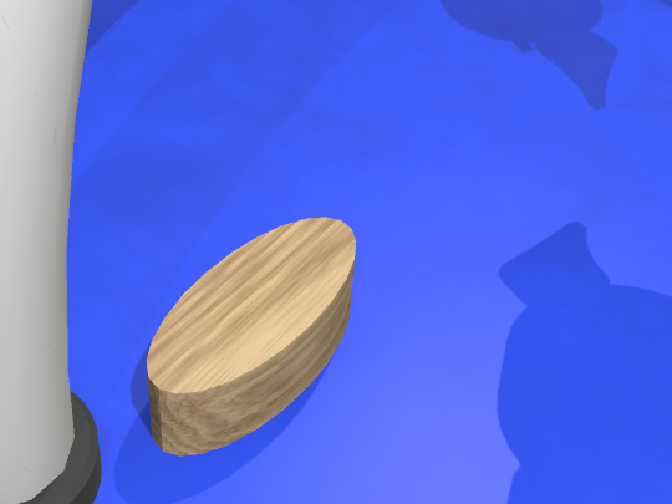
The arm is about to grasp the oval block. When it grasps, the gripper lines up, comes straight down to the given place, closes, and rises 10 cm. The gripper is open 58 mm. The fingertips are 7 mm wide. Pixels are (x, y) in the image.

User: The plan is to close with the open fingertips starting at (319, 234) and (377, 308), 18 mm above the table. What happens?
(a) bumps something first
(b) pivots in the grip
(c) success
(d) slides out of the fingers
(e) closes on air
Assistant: d
